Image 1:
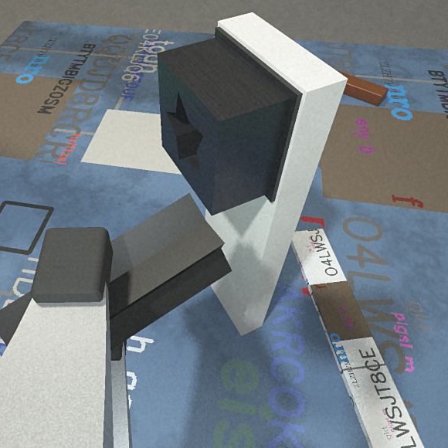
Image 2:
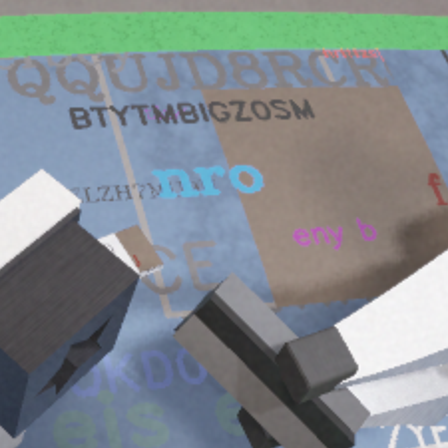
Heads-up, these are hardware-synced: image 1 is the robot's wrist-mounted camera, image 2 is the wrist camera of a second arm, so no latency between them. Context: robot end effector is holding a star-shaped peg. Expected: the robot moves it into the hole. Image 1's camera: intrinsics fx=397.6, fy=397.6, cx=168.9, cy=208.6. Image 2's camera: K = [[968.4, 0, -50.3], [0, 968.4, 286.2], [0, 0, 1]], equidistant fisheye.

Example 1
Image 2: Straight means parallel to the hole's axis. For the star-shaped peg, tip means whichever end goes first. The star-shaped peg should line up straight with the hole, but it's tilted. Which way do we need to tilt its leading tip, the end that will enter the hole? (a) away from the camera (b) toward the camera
a
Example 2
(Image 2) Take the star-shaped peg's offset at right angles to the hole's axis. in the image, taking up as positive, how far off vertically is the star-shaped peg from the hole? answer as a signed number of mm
+28.1 mm
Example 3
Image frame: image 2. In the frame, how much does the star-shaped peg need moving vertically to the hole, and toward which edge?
28.1 mm, toward the bottom edge
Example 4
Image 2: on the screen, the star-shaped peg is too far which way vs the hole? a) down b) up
b
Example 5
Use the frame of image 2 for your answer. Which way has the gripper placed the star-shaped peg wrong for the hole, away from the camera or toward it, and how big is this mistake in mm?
Away from the camera, 16.0 mm.
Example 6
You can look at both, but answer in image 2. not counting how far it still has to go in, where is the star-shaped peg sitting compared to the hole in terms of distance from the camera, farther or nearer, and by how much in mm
farther, 16.0 mm
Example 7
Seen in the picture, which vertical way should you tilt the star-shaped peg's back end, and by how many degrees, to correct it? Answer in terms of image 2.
Up, 4°
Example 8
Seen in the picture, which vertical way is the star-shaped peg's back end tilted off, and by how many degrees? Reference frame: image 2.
Down, 4°
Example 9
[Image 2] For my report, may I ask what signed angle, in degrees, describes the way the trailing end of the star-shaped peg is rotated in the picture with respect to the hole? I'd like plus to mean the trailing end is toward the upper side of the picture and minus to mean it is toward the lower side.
-4°
